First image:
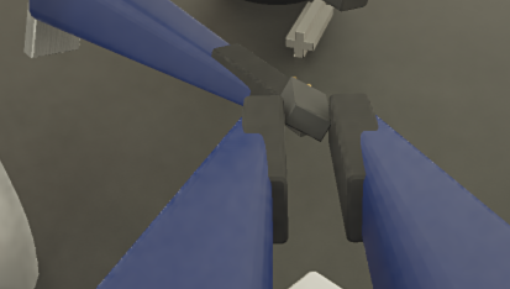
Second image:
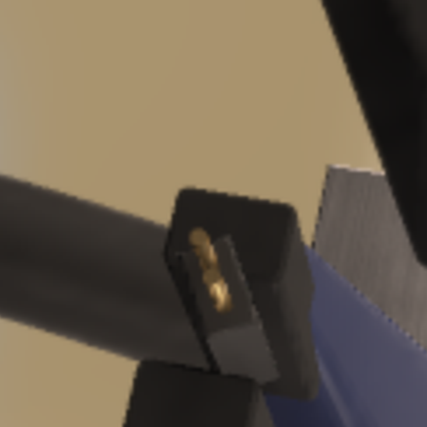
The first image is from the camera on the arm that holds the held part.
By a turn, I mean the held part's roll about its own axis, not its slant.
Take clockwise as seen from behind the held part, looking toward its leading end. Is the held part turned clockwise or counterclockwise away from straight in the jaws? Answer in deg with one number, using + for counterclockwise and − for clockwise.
-30

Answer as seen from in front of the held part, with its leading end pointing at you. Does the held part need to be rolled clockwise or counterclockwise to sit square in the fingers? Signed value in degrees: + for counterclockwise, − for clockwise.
-30
